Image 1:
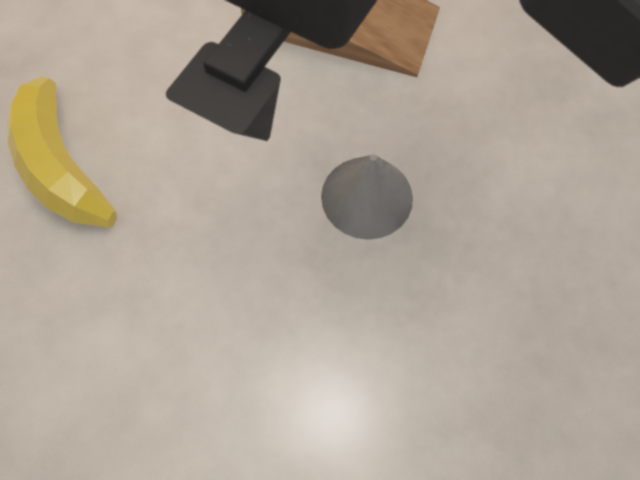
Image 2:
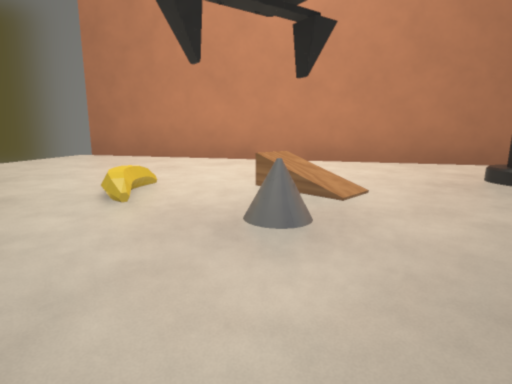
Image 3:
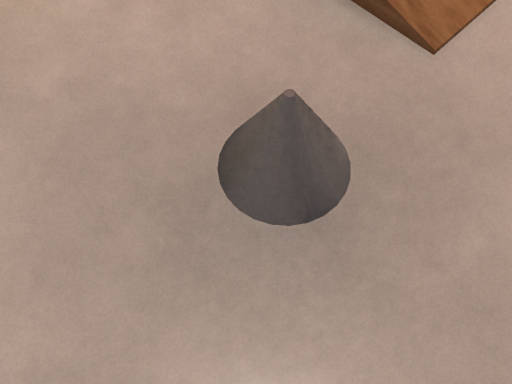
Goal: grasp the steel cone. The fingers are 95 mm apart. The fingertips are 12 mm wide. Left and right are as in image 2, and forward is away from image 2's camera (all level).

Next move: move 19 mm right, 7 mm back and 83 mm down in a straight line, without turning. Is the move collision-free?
Yes
